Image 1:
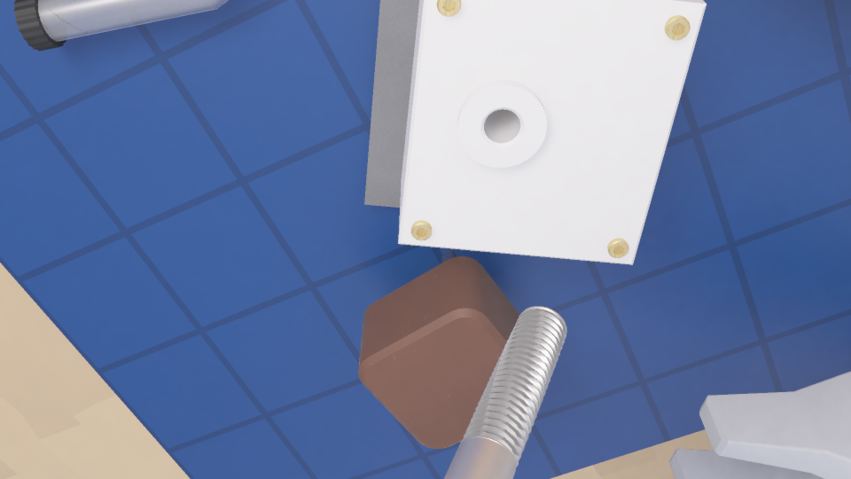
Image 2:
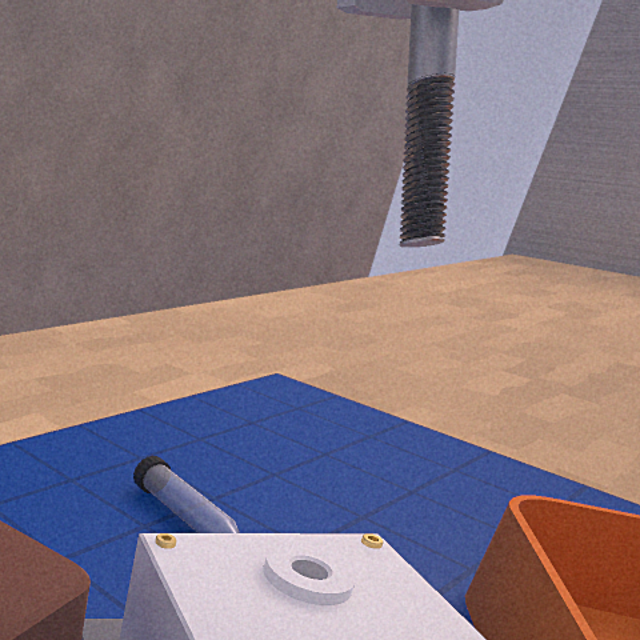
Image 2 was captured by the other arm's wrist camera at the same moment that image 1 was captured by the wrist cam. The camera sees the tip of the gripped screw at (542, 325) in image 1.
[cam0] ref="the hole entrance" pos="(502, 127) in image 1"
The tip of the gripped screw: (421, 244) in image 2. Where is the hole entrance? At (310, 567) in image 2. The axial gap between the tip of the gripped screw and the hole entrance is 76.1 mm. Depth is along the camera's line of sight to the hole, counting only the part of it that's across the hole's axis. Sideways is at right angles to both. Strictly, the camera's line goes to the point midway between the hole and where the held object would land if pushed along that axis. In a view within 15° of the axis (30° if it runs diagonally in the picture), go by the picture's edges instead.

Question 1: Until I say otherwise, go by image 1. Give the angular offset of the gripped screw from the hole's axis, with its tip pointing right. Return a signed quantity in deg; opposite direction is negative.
21

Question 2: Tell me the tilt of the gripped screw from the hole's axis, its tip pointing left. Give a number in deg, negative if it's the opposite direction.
-21

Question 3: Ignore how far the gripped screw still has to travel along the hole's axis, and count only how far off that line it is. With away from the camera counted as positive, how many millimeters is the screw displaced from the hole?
-0.7 mm

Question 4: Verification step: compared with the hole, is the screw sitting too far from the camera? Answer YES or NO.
NO
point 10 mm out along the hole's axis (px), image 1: (506, 146)
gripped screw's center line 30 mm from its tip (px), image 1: (484, 464)
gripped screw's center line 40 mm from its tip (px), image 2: (434, 19)
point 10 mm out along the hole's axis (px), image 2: (322, 532)
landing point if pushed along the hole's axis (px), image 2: (313, 567)
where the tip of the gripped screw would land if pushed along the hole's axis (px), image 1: (502, 125)

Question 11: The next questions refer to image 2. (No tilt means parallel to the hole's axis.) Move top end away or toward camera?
toward

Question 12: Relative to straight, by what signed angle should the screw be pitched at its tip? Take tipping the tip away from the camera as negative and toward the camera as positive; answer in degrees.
-15°
